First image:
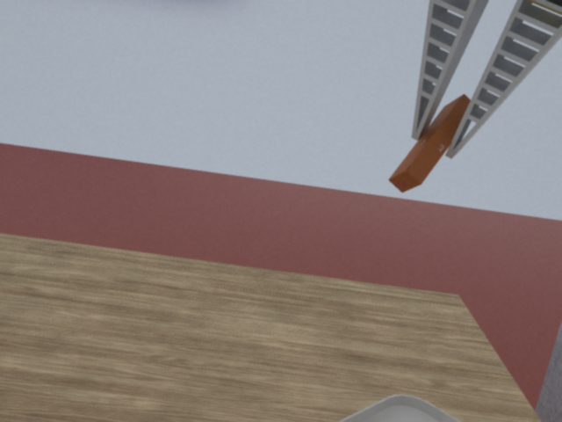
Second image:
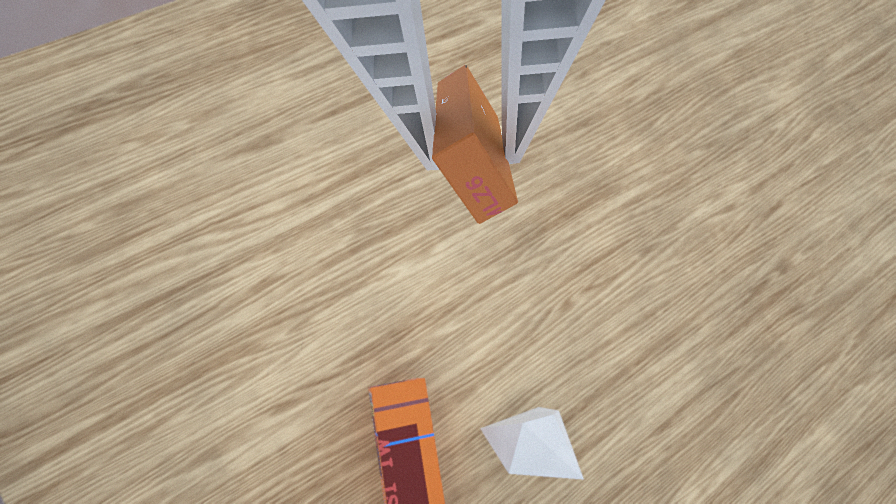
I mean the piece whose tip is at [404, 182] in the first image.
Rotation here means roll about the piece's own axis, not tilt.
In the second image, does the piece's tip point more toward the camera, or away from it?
away
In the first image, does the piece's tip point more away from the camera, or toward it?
toward
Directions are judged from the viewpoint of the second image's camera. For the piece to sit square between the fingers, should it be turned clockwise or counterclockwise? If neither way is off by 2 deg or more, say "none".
clockwise
